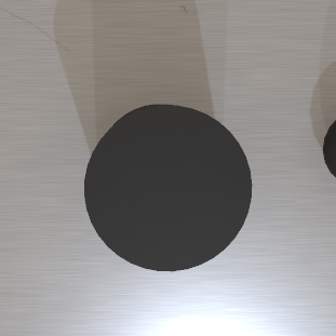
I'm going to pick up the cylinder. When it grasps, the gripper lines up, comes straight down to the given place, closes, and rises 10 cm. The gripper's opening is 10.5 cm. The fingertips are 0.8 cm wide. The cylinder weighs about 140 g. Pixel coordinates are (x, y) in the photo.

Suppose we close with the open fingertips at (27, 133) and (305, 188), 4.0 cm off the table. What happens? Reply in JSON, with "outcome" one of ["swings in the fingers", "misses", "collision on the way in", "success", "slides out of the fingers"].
{"outcome": "success"}
